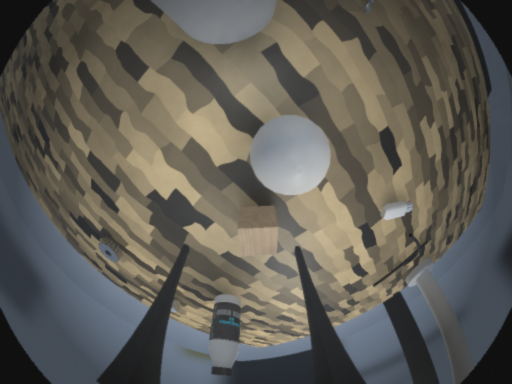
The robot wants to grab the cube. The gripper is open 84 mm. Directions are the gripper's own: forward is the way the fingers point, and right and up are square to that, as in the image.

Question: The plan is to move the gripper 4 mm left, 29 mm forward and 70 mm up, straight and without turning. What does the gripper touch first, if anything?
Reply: The ball
